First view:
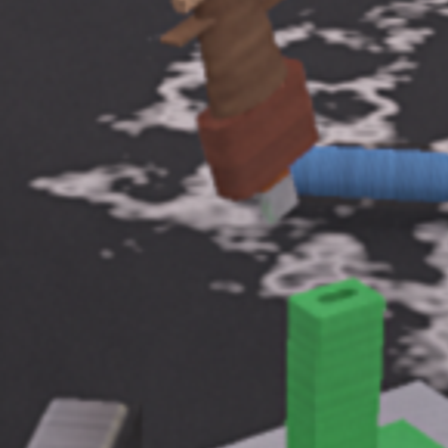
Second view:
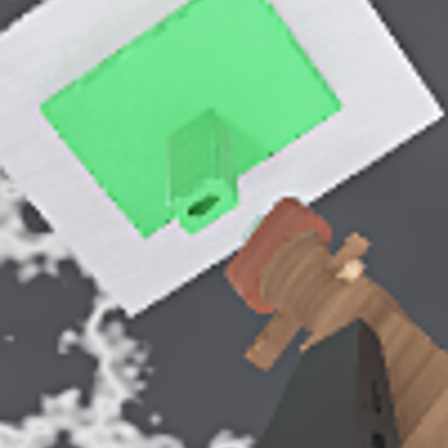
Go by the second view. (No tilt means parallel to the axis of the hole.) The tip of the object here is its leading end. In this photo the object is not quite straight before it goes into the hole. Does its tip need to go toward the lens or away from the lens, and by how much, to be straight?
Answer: Toward the lens, 7.2°
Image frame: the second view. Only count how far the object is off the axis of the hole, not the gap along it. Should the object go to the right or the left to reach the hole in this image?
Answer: The left
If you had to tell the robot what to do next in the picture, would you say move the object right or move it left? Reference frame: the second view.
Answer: I'd say move it left.
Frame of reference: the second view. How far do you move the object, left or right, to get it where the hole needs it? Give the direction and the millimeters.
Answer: 7.4 mm left
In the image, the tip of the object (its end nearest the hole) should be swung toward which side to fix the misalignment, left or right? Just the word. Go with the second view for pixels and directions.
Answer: right
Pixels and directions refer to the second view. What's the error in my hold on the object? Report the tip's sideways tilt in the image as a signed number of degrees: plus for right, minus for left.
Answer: -14.2°
